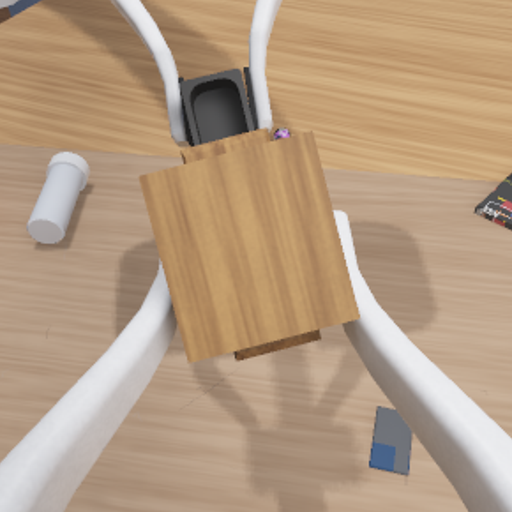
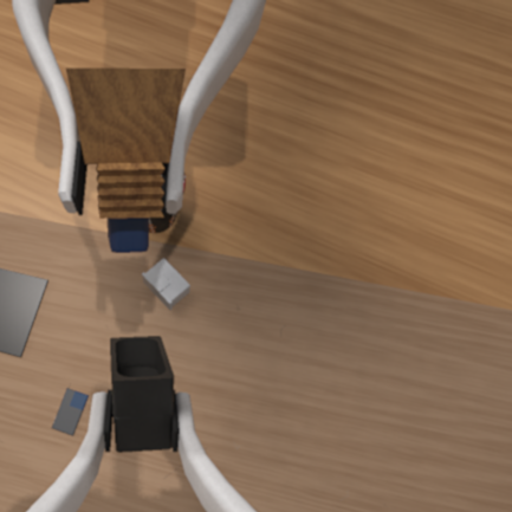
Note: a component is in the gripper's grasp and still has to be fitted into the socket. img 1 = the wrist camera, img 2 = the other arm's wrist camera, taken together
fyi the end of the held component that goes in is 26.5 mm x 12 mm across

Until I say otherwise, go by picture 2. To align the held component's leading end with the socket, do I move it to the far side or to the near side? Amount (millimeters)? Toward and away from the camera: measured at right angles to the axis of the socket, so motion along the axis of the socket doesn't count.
Near side, 30.8 mm

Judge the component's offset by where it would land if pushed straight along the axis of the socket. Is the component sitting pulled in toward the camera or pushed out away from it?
Pushed out away from the camera, 30.8 mm.
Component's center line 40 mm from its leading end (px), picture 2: (122, 88)
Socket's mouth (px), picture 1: (223, 131)
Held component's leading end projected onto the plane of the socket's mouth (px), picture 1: (253, 241)

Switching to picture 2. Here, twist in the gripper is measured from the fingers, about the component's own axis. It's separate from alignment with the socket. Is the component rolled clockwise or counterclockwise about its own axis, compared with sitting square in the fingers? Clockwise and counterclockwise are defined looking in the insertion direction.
Counterclockwise
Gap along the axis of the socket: 25.5 mm
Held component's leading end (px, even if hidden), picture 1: (252, 243)

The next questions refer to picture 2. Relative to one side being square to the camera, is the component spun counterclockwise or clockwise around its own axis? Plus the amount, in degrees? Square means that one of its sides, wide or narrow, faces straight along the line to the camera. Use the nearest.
Counterclockwise, 4°
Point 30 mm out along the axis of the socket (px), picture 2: (136, 246)
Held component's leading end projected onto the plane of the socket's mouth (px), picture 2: (129, 321)

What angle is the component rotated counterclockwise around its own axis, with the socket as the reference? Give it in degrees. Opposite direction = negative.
1
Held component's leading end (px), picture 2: (127, 245)
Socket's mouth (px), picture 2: (138, 355)

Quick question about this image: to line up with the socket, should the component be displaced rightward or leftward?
It should be displaced rightward.

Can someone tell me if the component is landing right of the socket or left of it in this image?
It's landing left of it.
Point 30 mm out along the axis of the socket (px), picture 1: (215, 108)
